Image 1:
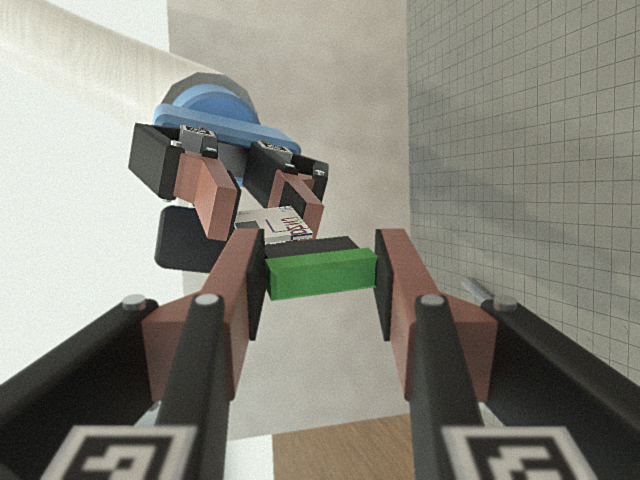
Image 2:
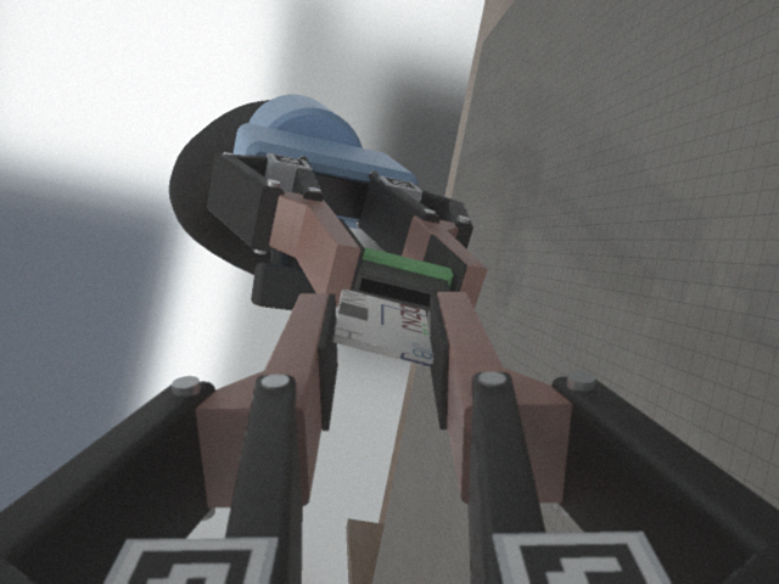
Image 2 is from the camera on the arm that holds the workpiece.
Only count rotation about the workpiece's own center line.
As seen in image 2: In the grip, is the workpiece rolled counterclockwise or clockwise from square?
Clockwise
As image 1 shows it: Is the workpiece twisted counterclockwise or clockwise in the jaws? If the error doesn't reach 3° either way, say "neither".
Counterclockwise
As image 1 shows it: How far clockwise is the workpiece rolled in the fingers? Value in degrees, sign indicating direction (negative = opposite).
-16.4
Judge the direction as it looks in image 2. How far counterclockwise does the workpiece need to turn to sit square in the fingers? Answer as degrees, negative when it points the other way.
16.4
